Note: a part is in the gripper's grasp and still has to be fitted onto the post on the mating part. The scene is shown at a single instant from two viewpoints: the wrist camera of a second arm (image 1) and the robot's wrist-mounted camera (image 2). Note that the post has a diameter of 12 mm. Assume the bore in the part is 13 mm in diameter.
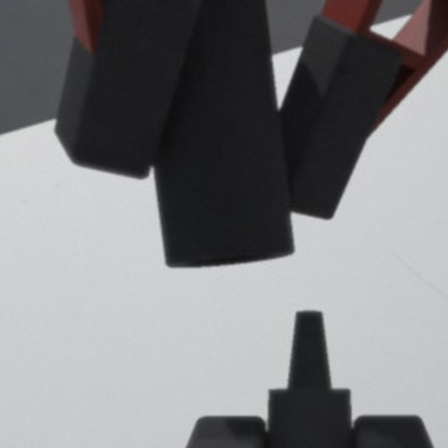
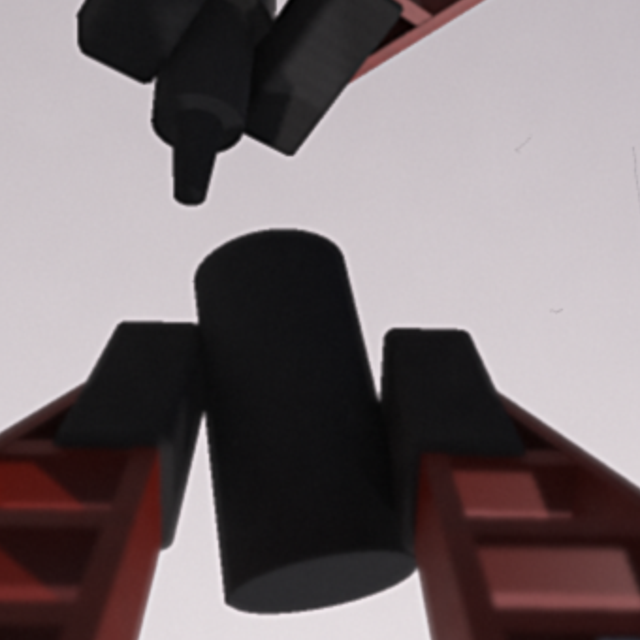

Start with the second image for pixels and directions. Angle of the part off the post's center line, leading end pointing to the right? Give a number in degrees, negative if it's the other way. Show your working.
Leading end at [269, 273]
30 mm back along its center line: [317, 543]
If it were straight, that would be at [256, 553]
The difference has a component of 58.2 px to the right
At about 10.9 px/mm, that's 58.2 / 10.9 = 5.3 mm
Its tail end leans asin(5.3 / 30) = 10° that way, so its leading end points to the left
=> -10
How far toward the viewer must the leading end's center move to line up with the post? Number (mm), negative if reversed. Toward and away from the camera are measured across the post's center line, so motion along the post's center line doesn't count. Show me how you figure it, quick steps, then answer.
The second image: leading end at [269, 273], post at [189, 196]
The first image: leading end at [231, 260], post at [309, 312]
Let g be the gap along the axis, d the offset away from the second image's camera, and s the offset to the right in the second image
s ≈ 9.5 mm
In the second image it looks 7.4 mm out along the axis: 0.81 g + 0.58 d - 0.04 s = 7.4
In the first image it looks 6.8 mm out along the axis: 0.99 g - 0.13 d + 0.08 s = 6.8
Solving: g = 6.6 mm, d = 4.1 mm
=> 4.1
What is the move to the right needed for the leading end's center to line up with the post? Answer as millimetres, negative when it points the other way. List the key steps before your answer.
Leading end at [269, 273], post at [189, 196]
Gap along the axis ≈ 6.7 mm
Pushed straight on, it lands at [272, 224]
Its miss has a component of 84.7 px to the right
Scale that way ≈ 8.91 px/mm
Offset = 84.7 / 8.91 = 9.5 mm
=> -9.5
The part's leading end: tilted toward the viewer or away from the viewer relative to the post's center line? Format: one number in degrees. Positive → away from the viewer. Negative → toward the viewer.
5
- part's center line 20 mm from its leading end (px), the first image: [212, 106]
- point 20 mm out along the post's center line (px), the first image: [308, 166]
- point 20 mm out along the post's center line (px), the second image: [170, 362]
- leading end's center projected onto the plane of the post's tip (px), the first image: [231, 310]
